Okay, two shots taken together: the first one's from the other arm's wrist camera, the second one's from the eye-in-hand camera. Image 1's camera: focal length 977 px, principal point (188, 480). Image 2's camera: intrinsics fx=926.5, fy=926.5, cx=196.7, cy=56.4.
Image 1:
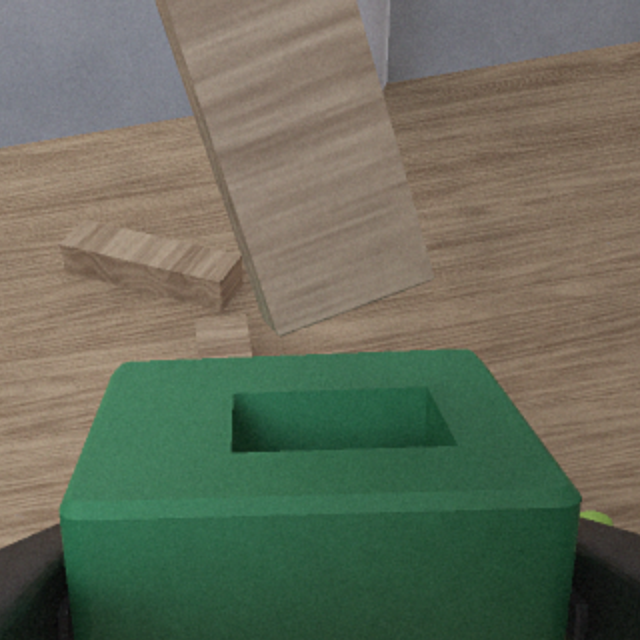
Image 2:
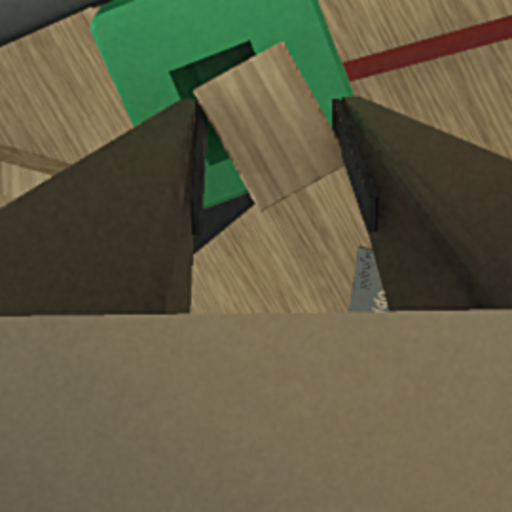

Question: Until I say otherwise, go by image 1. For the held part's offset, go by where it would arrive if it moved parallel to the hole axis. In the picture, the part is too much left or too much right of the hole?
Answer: Too much right
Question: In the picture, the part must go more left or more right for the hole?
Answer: More left
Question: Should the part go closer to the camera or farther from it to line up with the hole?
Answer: Closer
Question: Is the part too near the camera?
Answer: No
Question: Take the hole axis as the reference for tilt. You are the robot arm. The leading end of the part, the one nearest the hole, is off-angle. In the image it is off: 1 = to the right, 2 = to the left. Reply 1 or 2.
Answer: 1
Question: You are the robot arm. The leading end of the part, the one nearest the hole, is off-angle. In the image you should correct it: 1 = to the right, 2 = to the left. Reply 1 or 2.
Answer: 2
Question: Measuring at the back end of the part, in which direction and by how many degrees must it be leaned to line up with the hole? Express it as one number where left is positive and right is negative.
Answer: -17°
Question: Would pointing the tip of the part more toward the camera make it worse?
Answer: Yes
